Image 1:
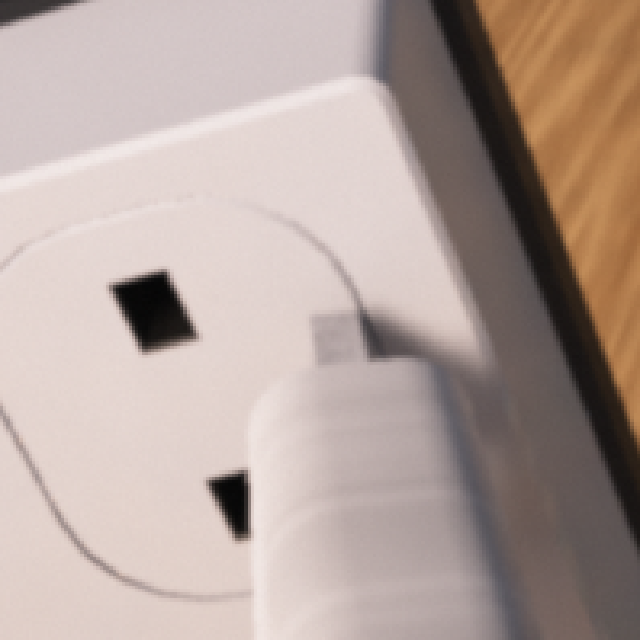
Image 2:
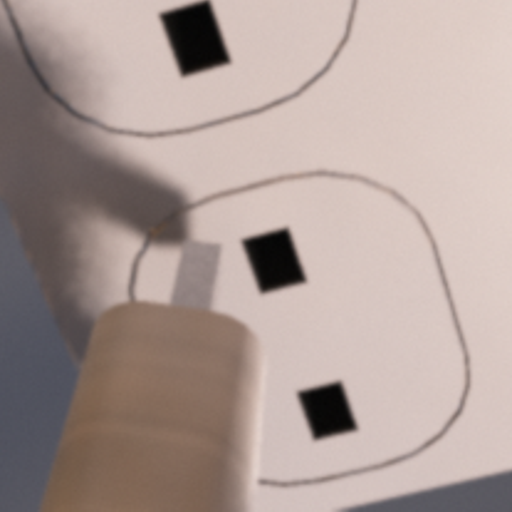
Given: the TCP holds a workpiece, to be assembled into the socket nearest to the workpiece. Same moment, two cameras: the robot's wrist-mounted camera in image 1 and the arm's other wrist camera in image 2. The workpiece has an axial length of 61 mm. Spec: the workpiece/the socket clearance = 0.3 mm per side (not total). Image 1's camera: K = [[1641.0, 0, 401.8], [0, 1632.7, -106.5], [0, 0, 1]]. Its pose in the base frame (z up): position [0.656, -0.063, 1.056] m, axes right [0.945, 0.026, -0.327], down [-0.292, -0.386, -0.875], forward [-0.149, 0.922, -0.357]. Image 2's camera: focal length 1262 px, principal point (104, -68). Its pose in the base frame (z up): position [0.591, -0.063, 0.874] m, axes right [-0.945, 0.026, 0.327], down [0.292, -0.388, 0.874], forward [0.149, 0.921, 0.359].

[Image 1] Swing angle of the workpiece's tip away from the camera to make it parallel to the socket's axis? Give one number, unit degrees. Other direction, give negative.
-5
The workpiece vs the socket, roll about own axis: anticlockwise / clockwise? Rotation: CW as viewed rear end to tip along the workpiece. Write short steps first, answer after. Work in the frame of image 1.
Across its tip, its midline runs from (310, 453) to (357, 449)
Matched to the socket, that would run from (312, 460) to (356, 443)
So it's rolled about 19° clockwise
=> clockwise
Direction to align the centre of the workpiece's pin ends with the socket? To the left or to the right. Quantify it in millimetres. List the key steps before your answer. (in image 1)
Tip at (334, 451), socket at (202, 411)
Gap along the axis ≈ 2.7 mm
Pushed straight in, it lands at (336, 429)
Its miss has a component of 134.9 px to the right
Scale that way ≈ 11.52 px/mm
Offset = 134.9 / 11.52 = 11.7 mm
=> 11.7 mm left
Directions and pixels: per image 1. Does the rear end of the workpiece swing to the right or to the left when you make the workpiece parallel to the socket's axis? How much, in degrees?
10° left
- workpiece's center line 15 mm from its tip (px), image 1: (356, 575)
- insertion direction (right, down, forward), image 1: [0.03, -0.39, 0.92]
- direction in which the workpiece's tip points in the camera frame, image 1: [-0.15, -0.32, 0.93]
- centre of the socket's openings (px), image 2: (301, 338)
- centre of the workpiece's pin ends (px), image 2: (199, 340)
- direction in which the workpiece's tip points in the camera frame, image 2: [0.20, -0.44, 0.87]
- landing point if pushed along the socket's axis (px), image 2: (198, 323)
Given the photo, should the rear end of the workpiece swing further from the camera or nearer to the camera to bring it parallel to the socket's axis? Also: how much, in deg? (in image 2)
2° nearer
